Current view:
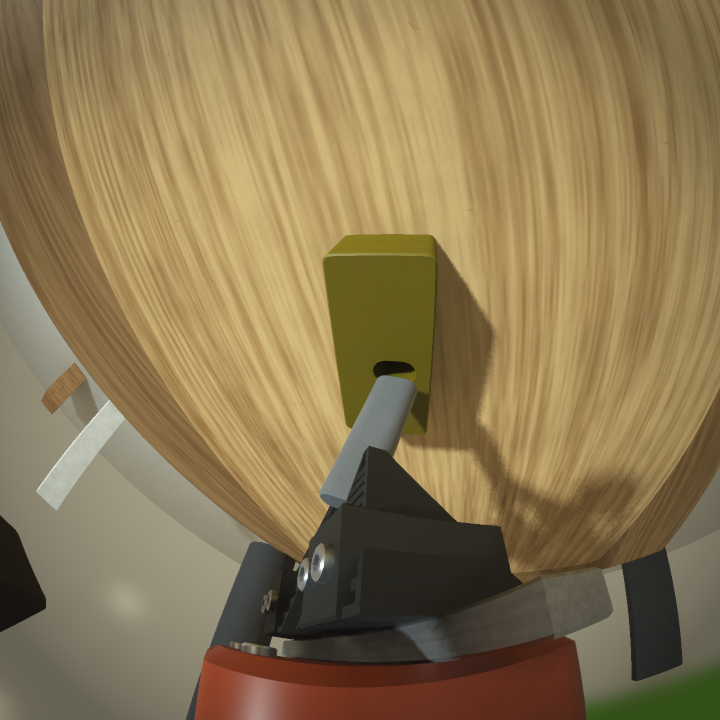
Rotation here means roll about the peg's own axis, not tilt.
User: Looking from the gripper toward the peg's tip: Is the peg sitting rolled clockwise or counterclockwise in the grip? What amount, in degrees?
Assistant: counterclockwise, 26°
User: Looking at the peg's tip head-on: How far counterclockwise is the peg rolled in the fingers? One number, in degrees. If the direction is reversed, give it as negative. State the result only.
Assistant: -26
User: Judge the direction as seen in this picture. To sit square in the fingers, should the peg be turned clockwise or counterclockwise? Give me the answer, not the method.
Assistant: clockwise
